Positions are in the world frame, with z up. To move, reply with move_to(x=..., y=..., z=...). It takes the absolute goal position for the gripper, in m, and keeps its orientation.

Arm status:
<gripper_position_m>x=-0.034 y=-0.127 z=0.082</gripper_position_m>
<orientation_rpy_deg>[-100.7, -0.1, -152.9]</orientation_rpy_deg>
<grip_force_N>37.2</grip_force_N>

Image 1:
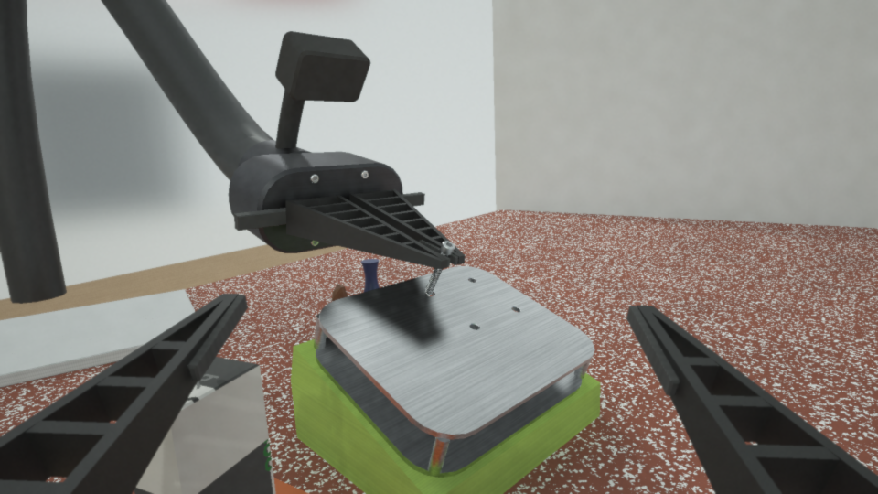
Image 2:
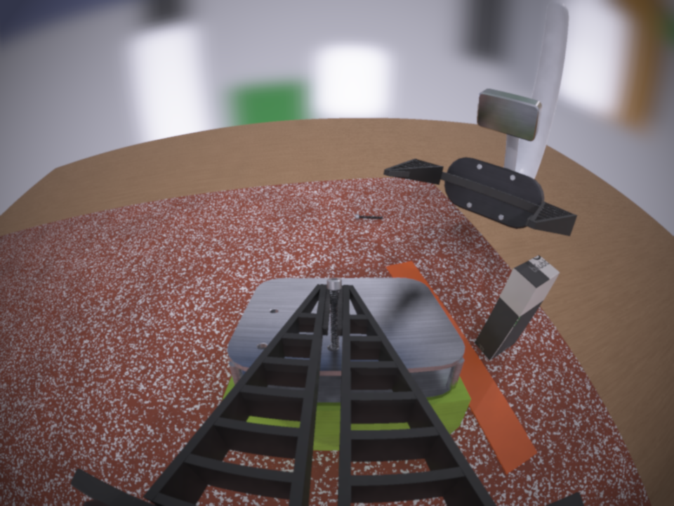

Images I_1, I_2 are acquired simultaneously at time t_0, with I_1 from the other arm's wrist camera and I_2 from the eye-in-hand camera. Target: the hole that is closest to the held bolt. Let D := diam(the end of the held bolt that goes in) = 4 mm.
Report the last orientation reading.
[-100.7, -0.1, -152.9]
